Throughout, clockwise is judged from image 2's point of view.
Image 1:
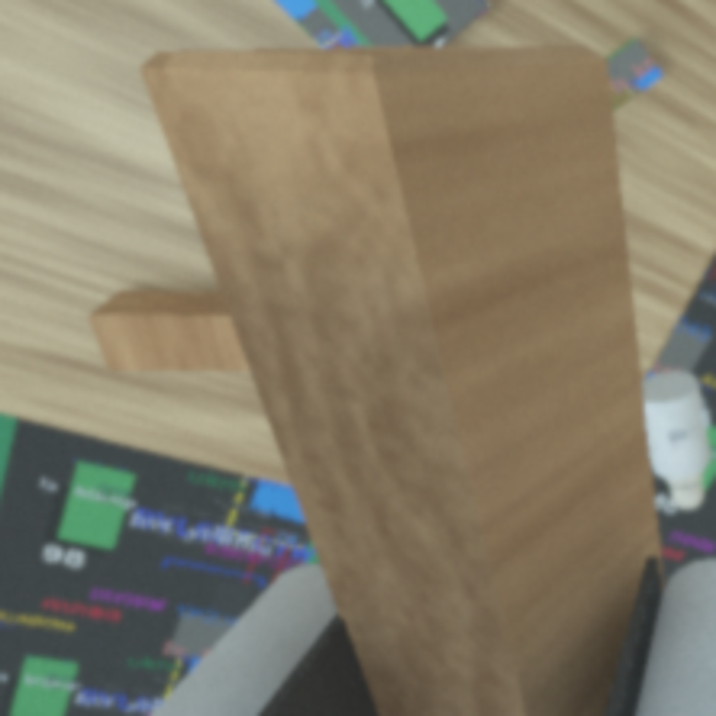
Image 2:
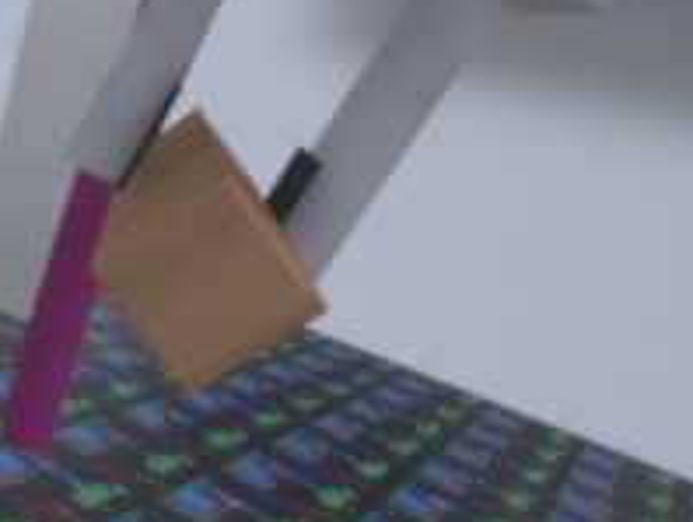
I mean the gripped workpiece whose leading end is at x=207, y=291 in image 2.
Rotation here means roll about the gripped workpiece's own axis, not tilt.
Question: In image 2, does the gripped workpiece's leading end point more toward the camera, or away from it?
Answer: Toward
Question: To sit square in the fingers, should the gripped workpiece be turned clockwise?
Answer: No
